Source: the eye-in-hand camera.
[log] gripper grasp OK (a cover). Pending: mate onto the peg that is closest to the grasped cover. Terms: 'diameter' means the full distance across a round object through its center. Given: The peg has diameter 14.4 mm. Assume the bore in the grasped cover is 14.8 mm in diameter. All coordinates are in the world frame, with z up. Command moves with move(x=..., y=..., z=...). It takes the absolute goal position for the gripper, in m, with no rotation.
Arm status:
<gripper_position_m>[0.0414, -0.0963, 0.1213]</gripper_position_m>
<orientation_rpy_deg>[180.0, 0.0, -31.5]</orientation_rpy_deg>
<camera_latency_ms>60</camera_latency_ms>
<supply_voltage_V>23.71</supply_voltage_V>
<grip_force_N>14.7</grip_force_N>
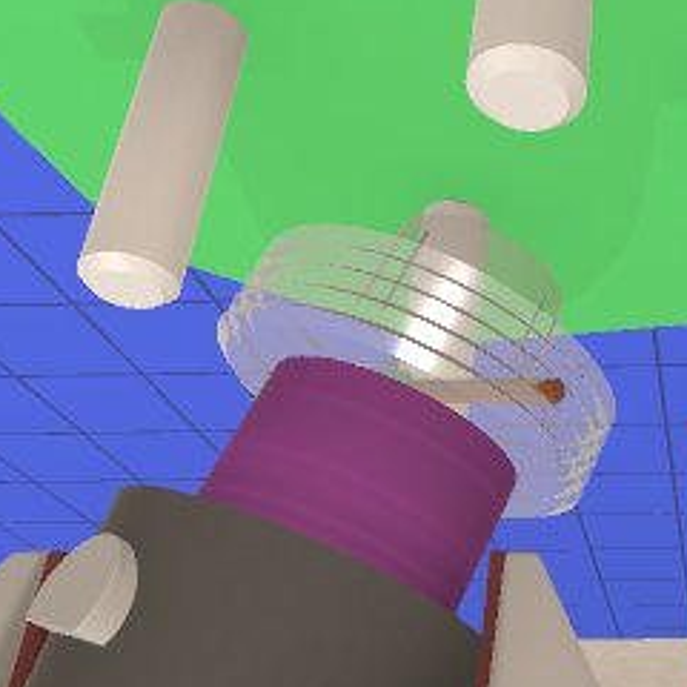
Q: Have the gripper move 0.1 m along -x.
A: move(x=-0.0586, y=-0.0963, z=0.1213)
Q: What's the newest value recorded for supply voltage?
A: 23.71 V
